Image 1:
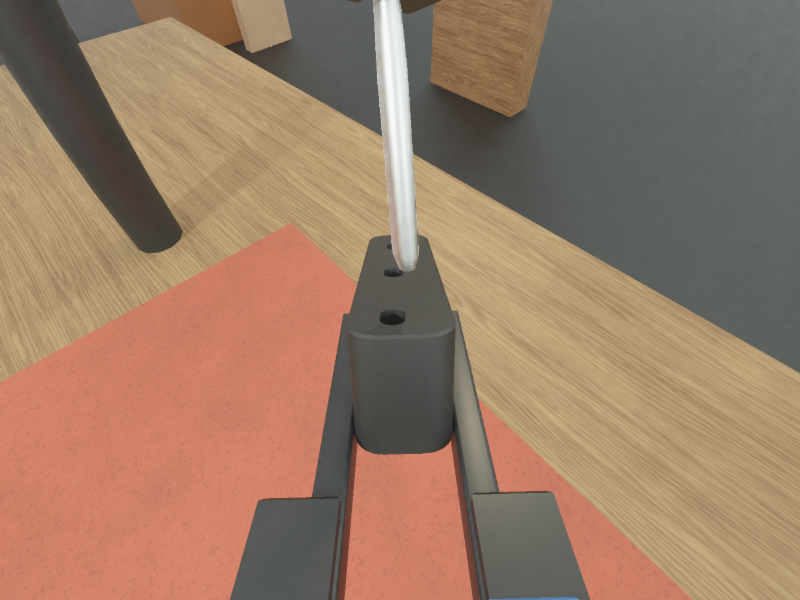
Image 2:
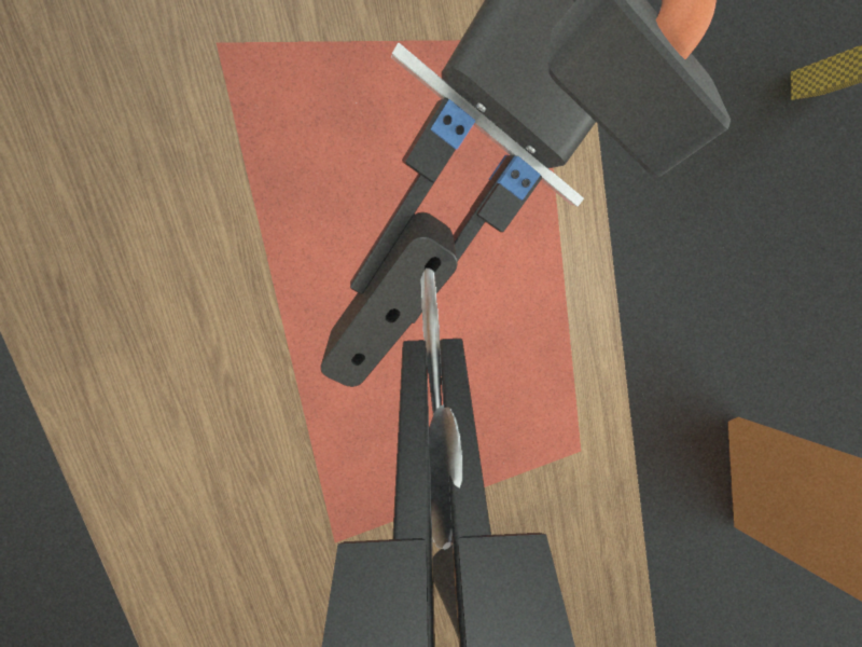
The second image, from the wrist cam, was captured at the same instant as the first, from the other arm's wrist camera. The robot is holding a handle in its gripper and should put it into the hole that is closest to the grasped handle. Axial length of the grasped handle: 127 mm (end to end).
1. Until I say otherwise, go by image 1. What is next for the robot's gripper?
Swing the handle's back end 3° to the right and 2° nearer to the camera, pivoting on its leading end. Turn it 18° clockwise, as seen from its back end. Move the handle 4.0 mm to the left. Then push it straight in.

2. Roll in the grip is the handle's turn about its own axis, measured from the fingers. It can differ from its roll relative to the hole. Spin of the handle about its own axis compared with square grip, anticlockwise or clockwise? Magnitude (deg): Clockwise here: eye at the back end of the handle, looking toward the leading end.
20° clockwise
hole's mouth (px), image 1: (392, 316)
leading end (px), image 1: (406, 268)
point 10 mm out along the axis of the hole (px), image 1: (391, 281)
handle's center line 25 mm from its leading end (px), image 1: (398, 163)
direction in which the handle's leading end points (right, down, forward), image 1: [0.08, 0.94, 0.34]
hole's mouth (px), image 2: (432, 265)
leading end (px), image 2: (427, 273)
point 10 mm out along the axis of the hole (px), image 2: (433, 274)
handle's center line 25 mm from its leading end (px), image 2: (429, 303)
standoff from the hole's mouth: 13.3 mm
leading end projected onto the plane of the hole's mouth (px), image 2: (426, 260)
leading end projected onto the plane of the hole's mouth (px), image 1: (407, 316)

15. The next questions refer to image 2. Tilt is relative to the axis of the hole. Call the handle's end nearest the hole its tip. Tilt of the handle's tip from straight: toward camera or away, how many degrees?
Toward, 4°

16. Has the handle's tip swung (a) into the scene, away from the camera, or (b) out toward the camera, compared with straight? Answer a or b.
b
